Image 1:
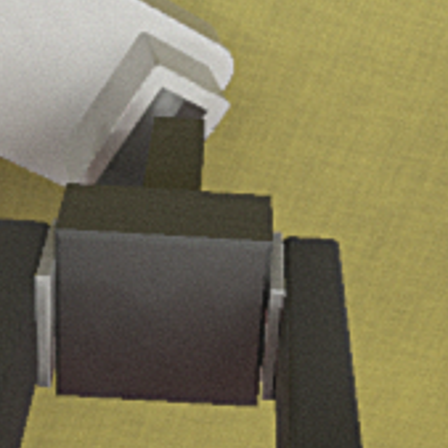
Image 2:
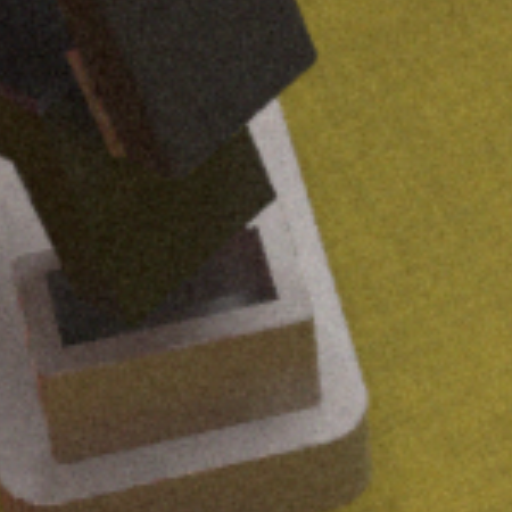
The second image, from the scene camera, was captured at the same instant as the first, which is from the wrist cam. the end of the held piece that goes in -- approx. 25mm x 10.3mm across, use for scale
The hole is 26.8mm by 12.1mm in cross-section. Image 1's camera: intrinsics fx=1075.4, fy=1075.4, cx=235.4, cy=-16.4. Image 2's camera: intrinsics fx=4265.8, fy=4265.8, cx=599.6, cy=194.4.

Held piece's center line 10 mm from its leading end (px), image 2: (154,195)

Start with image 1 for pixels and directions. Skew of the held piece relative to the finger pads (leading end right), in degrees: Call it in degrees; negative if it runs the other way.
0.0
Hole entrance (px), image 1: (150,148)
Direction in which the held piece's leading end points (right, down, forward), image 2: [0.25, 0.71, 0.66]
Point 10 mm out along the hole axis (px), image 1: (159,172)
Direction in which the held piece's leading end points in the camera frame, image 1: [0.02, -0.40, 0.92]
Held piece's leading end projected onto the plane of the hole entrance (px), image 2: (187,301)
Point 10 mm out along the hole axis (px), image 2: (153,234)

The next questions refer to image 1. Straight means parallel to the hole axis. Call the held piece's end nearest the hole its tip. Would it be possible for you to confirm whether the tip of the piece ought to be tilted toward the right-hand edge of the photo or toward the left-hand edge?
It ought to be tilted toward the left-hand edge.

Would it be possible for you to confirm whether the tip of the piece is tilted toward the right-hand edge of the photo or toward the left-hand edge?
It is tilted toward the right-hand edge.
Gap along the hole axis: 9.2 mm

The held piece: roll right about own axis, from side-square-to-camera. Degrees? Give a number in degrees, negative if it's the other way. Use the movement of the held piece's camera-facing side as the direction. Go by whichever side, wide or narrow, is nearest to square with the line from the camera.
-3.4
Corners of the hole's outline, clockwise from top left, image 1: (162,86), (208,110), (139,209), (92,187)
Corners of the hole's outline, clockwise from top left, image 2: (43,272), (257,224), (279,299), (62,348)
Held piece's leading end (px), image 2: (180,254)
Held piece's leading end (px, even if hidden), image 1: (178,167)
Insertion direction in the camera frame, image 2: [0.01, 0.63, 0.78]

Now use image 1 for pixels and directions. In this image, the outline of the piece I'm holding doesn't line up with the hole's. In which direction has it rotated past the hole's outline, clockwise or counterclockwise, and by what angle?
Counterclockwise, 32.4°.

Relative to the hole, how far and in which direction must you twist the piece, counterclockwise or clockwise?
Twist it 32.4° clockwise.
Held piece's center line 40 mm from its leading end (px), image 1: (162,297)
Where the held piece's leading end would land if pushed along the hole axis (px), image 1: (169,145)
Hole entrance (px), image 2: (161,285)

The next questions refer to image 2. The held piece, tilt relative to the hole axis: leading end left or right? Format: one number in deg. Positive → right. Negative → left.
+12.0

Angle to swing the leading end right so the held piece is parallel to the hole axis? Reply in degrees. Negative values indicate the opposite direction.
-12.0
